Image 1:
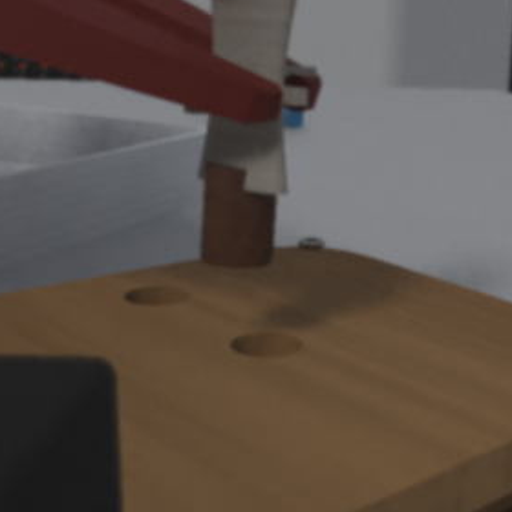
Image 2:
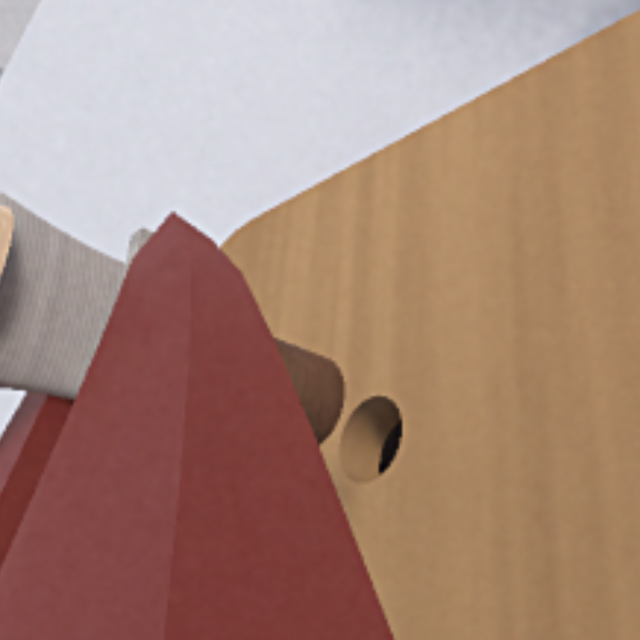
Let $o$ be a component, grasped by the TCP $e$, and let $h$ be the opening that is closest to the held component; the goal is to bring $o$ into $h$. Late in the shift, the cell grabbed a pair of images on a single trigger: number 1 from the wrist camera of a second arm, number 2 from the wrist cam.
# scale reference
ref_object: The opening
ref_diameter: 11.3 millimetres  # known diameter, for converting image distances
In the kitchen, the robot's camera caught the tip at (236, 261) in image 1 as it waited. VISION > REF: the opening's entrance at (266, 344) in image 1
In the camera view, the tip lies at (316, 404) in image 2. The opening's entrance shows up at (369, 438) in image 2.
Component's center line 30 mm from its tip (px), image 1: (248, 60)
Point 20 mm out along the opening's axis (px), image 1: (270, 220)
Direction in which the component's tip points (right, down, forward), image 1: [-0.08, 0.99, 0.12]
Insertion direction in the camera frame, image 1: [-0.07, 0.98, 0.20]
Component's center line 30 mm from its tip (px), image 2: (90, 323)
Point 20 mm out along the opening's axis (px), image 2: (251, 384)
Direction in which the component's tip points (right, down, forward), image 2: [0.79, 0.41, 0.46]
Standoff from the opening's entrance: 14.0 mm
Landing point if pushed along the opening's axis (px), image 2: (398, 442)
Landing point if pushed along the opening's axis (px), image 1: (234, 348)

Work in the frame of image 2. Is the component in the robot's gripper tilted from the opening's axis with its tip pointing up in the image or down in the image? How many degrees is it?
Up, 4.1°

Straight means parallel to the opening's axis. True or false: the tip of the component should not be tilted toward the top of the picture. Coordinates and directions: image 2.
True

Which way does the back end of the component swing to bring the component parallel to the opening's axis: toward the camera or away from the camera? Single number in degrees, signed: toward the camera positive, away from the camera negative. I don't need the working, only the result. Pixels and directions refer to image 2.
2.5

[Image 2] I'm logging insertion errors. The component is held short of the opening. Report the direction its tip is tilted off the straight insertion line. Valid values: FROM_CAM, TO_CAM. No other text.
TO_CAM

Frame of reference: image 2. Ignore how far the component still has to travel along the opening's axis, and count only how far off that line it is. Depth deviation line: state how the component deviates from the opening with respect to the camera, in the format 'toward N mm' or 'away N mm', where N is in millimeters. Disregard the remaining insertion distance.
toward 5.1 mm

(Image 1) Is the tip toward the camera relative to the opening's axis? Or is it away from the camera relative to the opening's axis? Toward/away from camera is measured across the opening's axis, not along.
Toward

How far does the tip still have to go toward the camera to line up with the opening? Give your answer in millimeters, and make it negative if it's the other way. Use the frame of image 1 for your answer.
-1.9
